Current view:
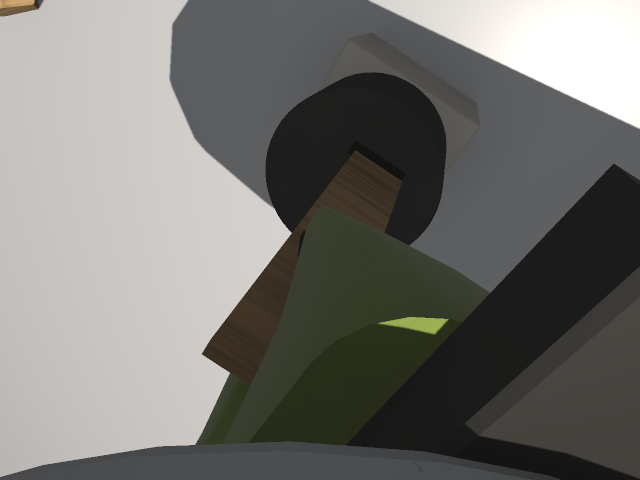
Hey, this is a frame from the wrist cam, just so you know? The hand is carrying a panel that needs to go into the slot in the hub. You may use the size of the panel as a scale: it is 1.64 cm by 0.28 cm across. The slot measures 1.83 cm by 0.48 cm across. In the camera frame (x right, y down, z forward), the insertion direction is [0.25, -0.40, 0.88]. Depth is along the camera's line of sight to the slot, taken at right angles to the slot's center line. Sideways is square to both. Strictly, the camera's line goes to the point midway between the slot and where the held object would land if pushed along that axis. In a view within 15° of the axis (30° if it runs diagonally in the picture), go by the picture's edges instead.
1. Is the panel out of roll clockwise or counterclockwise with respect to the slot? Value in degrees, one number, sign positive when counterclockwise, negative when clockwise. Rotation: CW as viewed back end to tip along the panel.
0
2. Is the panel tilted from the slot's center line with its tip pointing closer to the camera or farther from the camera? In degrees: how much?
0°
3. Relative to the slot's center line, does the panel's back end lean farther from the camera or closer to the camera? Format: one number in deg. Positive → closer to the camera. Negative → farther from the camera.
0
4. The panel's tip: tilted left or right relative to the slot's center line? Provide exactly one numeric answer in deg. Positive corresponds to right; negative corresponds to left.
0
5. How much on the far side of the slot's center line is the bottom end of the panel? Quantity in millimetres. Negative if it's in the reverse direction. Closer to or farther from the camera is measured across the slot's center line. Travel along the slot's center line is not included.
0.2
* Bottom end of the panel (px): x=376, y=169
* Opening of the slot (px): x=376, y=163
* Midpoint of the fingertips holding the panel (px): x=323, y=254
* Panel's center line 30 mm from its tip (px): x=357, y=204
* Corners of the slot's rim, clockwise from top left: x=355, y=139, x=406, y=173, x=397, y=186, x=347, y=152
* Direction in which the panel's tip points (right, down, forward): [0.25, -0.40, 0.88]
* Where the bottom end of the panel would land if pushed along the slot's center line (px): x=378, y=164
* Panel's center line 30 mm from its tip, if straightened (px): x=357, y=204
